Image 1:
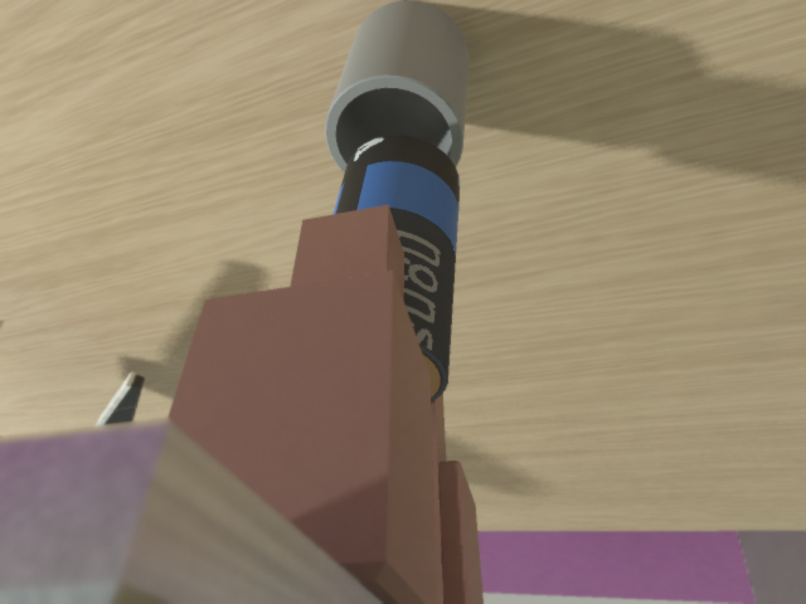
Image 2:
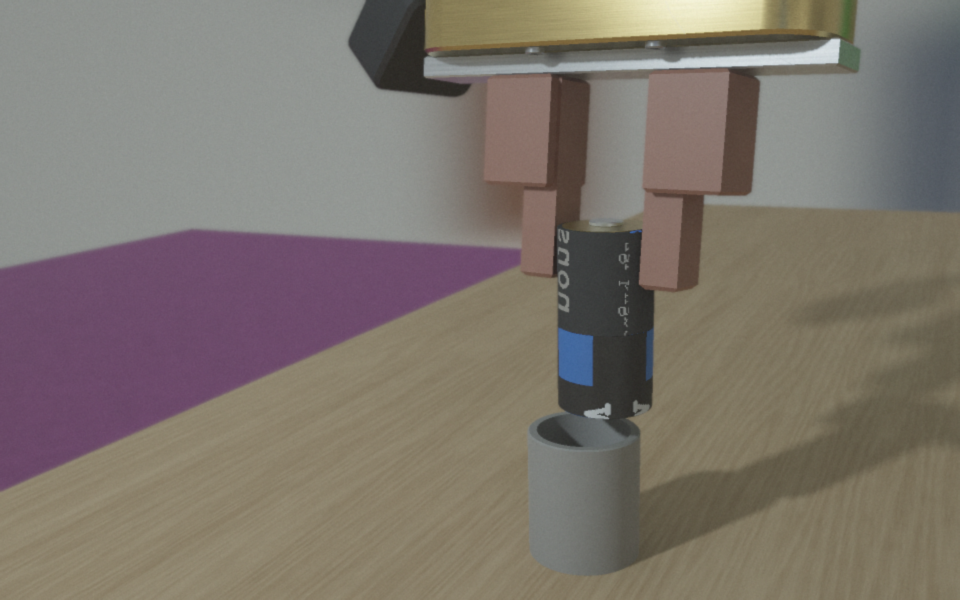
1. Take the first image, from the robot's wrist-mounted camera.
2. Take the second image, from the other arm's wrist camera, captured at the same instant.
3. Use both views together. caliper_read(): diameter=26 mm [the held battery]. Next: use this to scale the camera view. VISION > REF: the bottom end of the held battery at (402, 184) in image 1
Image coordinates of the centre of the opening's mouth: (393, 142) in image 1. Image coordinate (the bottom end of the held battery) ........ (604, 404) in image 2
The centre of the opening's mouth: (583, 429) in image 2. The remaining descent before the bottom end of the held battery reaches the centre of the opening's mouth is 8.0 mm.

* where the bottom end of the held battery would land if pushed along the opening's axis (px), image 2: (604, 431)
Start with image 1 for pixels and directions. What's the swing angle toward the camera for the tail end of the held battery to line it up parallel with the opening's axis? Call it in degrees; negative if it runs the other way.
-0.2
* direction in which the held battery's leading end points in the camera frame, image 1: [0.11, -0.77, 0.62]
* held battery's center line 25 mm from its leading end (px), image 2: (605, 316)
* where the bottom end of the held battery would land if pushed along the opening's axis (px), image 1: (406, 162)
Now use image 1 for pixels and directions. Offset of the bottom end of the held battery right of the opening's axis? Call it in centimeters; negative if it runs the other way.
+0.37
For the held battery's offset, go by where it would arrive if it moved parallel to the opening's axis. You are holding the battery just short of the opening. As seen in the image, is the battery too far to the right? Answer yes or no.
Yes
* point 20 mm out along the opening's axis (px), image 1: (381, 200)
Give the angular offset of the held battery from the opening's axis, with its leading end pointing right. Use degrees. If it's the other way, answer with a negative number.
-0.4
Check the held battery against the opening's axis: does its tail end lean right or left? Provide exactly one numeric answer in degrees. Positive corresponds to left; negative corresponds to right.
-0.4
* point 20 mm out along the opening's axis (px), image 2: (583, 361)
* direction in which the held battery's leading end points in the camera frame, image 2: [0.02, 0.98, 0.22]
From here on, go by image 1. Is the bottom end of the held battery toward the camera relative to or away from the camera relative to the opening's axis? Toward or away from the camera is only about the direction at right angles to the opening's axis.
away
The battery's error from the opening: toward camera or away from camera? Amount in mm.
Away from camera, 4.7 mm.
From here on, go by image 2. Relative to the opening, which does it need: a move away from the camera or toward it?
away
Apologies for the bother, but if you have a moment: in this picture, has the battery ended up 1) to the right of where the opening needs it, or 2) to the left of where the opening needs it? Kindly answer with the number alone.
1
